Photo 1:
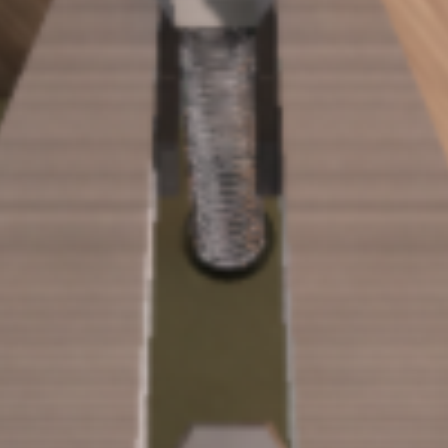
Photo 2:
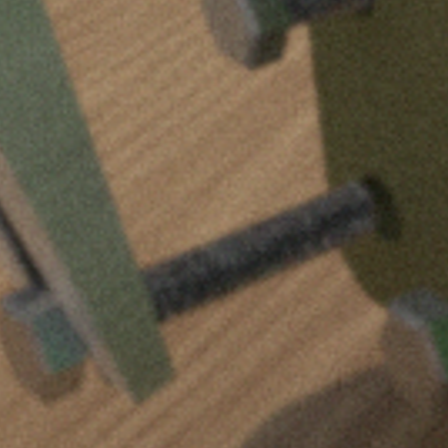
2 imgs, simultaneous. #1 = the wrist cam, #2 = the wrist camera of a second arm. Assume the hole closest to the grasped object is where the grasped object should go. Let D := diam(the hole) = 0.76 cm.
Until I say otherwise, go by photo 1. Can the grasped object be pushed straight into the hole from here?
No. Move the grasped object 1 mm away from the camera. Then push it straight in.
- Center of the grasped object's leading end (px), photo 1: [228, 233]
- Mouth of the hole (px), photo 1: [227, 236]
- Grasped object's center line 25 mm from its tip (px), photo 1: [219, 44]
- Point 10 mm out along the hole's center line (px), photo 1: [228, 169]
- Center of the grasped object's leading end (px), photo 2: [362, 208]
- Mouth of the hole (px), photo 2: [379, 209]
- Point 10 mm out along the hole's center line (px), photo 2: [294, 241]
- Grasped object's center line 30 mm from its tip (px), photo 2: [95, 321]
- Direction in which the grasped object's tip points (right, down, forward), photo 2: [0.77, -0.34, 0.54]
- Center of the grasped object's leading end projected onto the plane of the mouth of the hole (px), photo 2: [378, 201]
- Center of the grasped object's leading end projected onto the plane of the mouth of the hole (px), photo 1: [228, 246]

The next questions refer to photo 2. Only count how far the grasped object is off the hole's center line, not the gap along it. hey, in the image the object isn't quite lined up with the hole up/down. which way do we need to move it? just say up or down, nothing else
down
